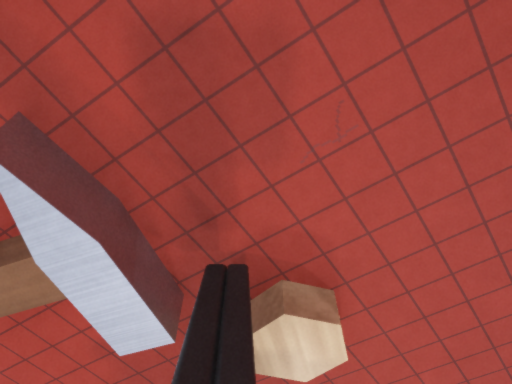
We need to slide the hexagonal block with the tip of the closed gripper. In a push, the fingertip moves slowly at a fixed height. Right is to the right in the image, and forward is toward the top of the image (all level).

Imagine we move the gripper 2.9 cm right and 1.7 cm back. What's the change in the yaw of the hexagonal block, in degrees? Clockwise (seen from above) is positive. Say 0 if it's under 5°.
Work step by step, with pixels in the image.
The push goes from (228, 279) to (318, 316).
In the image, it goes mostly right.
The center of mass is at (294, 332). Projected to the push's height, it's at (295, 339).
The push's line passes above the center of mass.
Pushing right, above the center of mass, turns it clockwise.
Answer: 45

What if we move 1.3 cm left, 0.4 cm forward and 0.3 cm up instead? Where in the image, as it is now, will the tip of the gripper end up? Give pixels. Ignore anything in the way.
(183, 276)
